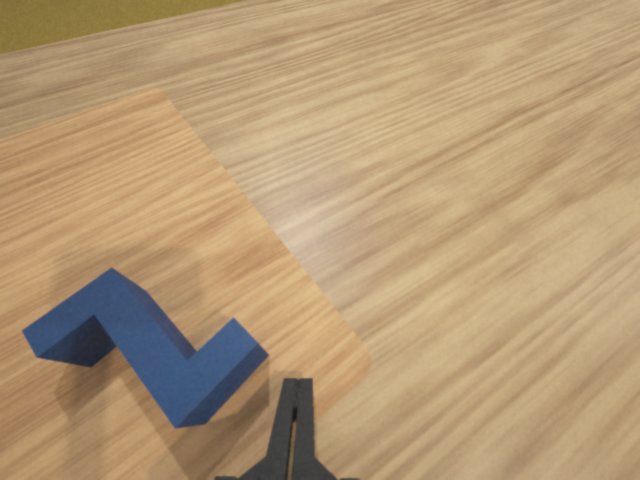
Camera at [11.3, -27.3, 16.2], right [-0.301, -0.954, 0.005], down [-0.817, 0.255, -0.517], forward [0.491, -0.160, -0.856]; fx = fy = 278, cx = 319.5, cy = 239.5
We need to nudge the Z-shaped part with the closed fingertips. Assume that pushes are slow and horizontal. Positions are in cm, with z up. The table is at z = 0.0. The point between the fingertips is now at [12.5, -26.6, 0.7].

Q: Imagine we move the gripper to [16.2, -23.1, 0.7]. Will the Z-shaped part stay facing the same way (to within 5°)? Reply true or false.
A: false
